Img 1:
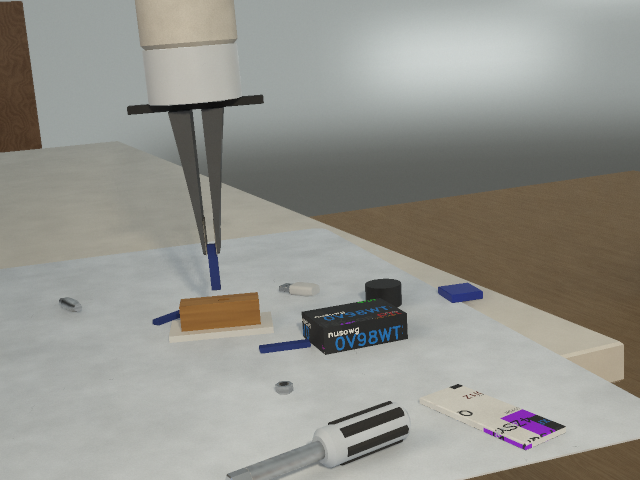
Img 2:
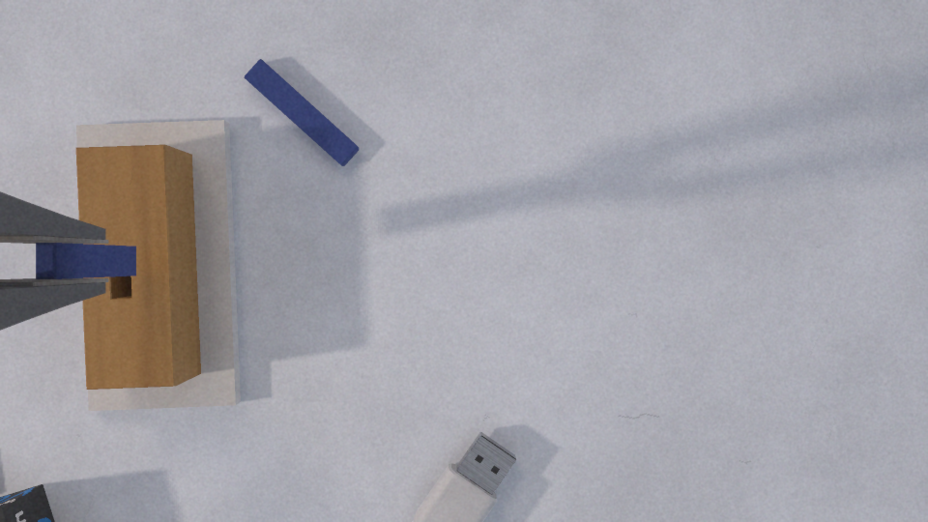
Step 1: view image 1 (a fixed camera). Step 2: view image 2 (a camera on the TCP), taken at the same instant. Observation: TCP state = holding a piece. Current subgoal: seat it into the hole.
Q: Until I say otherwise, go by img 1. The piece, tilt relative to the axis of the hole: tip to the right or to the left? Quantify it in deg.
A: right, 1°
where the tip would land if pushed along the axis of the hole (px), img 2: (140, 260)
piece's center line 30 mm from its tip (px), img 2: (62, 261)
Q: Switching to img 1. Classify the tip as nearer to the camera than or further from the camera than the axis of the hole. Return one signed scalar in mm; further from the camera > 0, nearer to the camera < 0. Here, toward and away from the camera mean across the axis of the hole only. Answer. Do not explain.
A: 5.2
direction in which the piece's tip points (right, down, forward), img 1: [0.08, 0.97, 0.23]
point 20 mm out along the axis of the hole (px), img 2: (81, 285)
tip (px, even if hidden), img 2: (128, 261)
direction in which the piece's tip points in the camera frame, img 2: [0.00, 0.00, 1.00]
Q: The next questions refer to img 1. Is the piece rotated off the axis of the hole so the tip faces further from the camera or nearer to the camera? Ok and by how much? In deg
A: further, 1°
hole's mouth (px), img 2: (120, 282)
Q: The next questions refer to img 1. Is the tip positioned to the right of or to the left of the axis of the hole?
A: left
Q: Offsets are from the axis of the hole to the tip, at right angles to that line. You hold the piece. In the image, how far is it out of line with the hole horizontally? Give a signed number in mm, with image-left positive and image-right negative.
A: +5.0 mm
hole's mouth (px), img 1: (223, 299)
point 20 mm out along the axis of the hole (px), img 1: (221, 274)
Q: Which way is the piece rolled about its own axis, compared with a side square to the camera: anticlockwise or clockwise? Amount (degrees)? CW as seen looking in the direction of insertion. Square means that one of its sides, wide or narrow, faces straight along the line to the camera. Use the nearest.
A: Unclear from this view: probably between 37° clockwise and 14° anticlockwise. A closer look or another angle would help.
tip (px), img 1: (216, 289)
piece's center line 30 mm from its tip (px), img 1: (212, 252)
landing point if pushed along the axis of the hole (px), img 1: (217, 298)
